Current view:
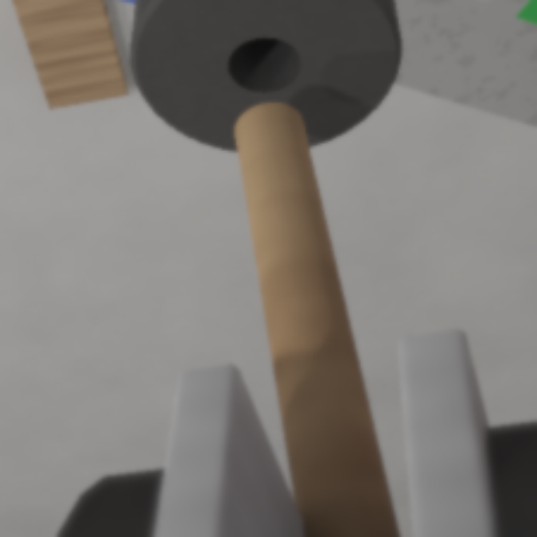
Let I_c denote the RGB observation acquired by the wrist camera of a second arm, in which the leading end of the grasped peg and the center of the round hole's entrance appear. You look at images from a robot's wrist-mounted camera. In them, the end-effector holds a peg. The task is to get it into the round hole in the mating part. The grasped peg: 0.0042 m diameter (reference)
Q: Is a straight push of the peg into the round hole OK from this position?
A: Not yet. Swing the peg's rear end 6° left and 3° farther from the camera, pivoting on its tip. Shift the peg 1.3 mm closer to the camera. Then slide it straight in.
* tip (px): x=269, y=128
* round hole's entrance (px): x=264, y=65
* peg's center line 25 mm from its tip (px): x=344, y=510
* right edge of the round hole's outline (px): x=301, y=64
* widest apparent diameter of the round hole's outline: 73 px
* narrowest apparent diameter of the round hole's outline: 54 px
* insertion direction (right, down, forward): [0.06, -0.73, 0.68]
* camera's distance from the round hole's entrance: 6.7 cm
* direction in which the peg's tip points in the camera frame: [-0.05, -0.69, 0.73]
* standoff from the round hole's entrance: 4.3 mm
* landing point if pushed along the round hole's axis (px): x=267, y=80
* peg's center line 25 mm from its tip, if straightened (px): x=280, y=526
